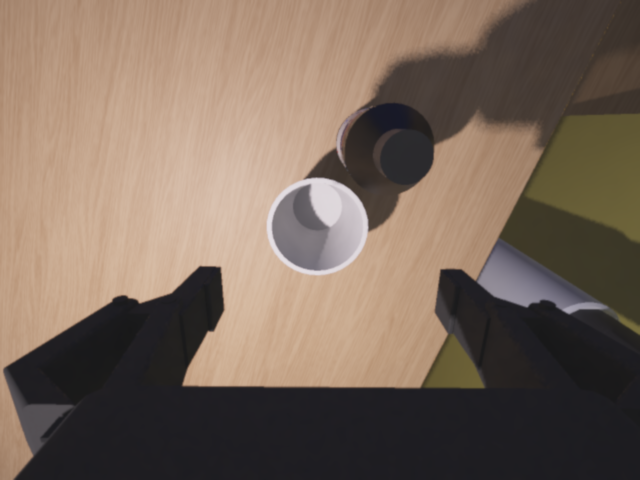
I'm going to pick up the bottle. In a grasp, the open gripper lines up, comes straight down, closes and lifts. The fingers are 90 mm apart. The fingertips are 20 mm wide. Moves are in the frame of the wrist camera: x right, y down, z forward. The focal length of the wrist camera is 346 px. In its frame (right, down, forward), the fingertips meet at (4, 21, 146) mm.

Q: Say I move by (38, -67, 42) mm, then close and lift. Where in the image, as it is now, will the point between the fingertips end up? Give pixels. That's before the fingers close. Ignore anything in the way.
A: (398, 155)

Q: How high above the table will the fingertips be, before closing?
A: 143 mm

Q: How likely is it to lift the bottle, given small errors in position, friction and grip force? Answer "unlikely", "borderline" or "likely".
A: likely

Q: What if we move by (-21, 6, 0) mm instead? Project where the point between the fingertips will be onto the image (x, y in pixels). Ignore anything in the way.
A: (281, 302)

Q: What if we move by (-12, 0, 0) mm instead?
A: (302, 290)

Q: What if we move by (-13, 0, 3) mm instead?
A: (300, 288)
